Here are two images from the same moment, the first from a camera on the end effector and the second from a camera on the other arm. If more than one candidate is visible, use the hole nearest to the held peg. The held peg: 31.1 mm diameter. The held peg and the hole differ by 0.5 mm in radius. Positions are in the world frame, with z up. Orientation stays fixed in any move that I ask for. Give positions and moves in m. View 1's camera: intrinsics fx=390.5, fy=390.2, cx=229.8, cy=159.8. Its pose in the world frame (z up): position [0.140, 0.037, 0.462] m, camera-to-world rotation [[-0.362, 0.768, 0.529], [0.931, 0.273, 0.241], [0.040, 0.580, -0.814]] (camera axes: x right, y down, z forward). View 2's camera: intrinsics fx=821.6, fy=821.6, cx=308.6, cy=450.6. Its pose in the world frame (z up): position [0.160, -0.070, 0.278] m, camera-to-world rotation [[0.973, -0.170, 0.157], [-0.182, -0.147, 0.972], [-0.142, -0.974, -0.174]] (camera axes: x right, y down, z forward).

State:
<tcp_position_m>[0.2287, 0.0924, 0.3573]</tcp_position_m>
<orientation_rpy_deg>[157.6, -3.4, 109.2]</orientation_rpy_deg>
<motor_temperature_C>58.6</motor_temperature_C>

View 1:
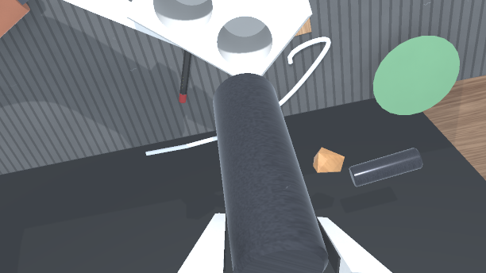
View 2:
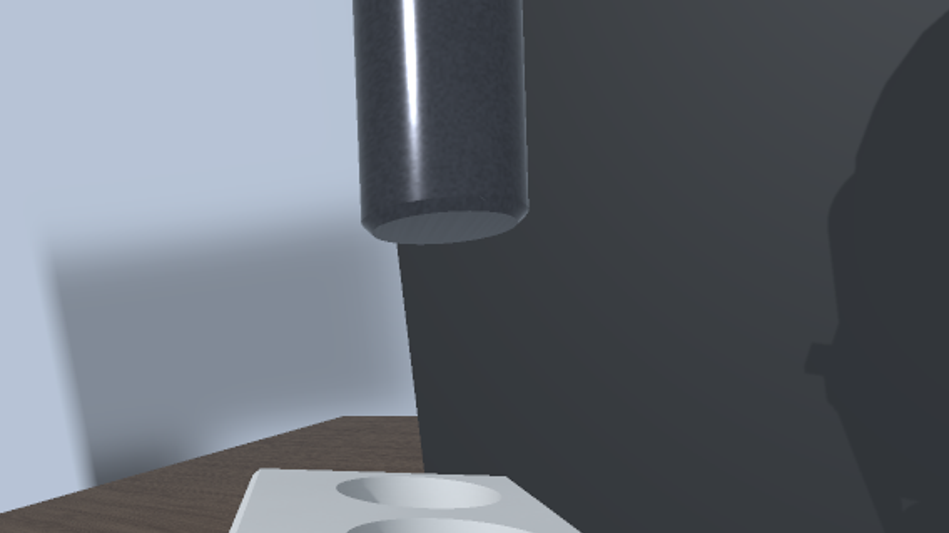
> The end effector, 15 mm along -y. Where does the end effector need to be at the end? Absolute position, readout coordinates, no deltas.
[0.2287, 0.0774, 0.3573]
